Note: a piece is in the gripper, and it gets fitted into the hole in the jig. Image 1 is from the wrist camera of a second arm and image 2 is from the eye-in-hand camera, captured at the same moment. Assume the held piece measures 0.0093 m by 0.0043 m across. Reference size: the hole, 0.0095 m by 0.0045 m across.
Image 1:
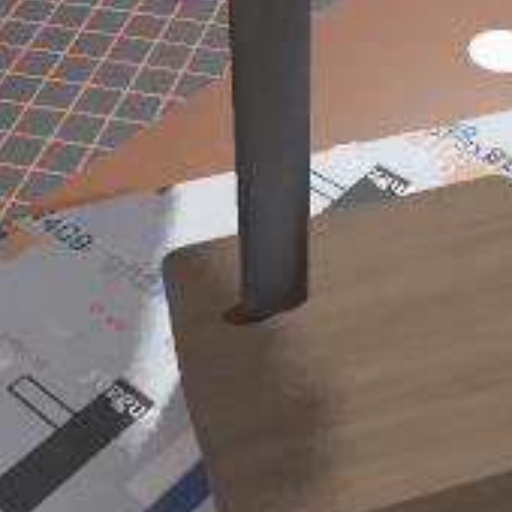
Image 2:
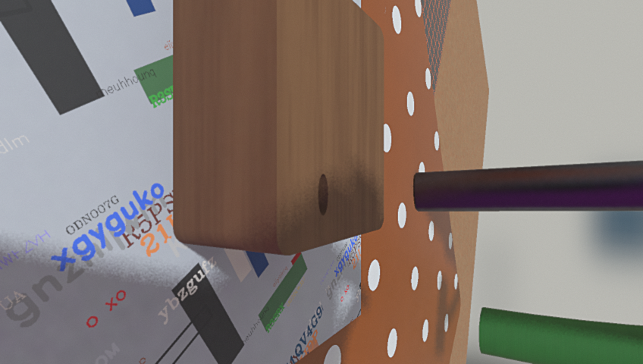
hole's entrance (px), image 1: (252, 312)
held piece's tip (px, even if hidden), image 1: (275, 304)
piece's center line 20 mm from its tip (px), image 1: (273, 196)
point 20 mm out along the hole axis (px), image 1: (243, 219)
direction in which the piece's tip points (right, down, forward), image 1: [-0.02, 0.72, 0.69]
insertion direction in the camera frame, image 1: [0.02, 0.72, 0.70]
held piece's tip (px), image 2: (415, 192)
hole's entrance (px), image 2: (323, 194)
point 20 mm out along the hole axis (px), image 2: (409, 196)
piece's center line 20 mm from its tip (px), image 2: (508, 189)
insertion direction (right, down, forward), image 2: [-0.87, 0.00, 0.49]
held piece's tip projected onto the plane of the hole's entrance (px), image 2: (350, 191)
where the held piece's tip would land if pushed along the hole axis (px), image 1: (280, 381)
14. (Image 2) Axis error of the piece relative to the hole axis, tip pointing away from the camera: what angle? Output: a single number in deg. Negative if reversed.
0
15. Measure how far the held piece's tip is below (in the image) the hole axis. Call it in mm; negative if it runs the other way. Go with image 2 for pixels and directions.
-1.0
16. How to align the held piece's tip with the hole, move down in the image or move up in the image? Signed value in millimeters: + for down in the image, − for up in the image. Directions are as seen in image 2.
+1.0
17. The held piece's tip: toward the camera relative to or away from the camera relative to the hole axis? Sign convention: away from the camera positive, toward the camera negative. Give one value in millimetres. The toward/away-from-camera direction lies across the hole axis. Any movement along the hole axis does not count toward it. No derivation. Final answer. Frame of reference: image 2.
+14.2
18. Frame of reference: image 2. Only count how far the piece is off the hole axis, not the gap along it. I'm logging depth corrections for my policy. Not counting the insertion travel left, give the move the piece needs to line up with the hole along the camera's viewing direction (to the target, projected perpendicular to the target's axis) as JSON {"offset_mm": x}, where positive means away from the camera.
{"offset_mm": -14.2}
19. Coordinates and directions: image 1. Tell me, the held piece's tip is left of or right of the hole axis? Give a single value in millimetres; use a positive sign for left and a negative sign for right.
-3.3
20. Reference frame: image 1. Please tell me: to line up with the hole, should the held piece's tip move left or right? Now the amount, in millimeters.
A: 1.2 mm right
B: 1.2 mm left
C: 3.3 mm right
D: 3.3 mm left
D
